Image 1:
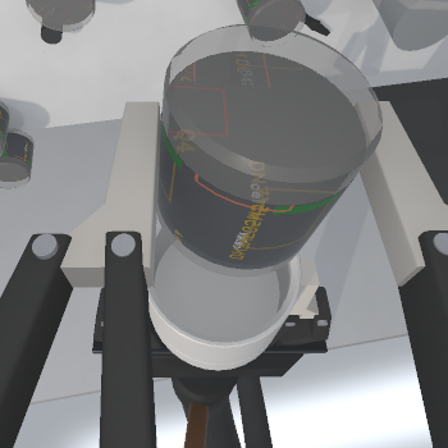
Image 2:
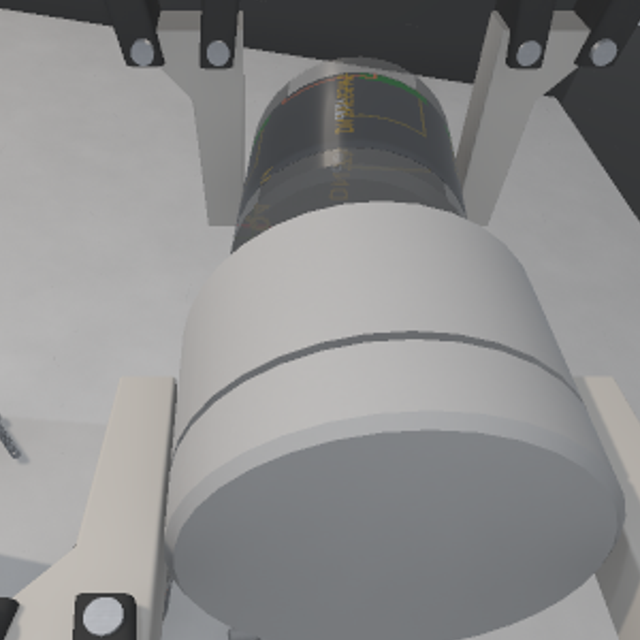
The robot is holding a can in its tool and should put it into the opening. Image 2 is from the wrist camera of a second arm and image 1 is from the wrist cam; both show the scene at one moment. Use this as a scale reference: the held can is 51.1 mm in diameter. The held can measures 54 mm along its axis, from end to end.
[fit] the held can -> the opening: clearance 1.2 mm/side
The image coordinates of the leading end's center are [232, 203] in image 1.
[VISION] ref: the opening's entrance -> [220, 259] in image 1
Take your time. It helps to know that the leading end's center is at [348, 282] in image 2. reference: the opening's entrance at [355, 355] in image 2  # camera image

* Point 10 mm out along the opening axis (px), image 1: [222, 247]
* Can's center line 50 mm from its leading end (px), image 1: [271, 95]
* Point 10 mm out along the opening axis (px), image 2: [349, 318]
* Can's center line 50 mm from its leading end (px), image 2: [349, 164]
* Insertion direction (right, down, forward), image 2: [0.00, 0.76, -0.65]
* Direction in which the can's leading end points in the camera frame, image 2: [-0.10, 0.75, -0.65]
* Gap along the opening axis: 29.5 mm
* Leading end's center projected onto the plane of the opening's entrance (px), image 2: [363, 382]
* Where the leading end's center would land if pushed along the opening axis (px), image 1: [225, 242]

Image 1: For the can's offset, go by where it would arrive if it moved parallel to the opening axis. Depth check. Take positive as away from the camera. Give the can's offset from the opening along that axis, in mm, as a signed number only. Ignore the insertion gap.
+7.2

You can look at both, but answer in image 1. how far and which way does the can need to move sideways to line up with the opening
0.9 mm left

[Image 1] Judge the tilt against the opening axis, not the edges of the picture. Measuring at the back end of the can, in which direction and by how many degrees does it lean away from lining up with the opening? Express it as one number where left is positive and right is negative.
-6°

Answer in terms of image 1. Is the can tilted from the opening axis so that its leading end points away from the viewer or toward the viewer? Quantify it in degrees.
Toward, 1°

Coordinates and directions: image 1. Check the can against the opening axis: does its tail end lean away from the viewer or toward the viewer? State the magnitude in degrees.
Away, 1°

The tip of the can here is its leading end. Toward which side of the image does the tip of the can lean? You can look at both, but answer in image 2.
Left

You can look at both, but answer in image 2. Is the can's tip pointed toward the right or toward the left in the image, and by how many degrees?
Toward the left, 6°
